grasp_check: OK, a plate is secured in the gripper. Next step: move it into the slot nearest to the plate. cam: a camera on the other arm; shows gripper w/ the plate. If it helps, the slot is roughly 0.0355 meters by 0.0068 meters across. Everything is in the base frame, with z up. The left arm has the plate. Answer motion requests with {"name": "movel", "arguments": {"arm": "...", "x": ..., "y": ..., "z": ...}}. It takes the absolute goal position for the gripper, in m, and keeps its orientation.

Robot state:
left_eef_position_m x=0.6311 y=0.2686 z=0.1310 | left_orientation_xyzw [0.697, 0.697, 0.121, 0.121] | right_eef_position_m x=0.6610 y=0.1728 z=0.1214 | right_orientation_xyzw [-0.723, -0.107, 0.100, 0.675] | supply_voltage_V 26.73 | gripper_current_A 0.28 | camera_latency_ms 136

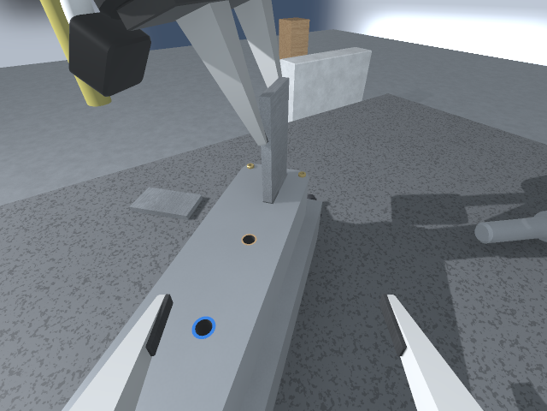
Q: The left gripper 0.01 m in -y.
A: {"name": "movel", "arguments": {"arm": "left", "x": 0.6311, "y": 0.2586, "z": 0.1310}}
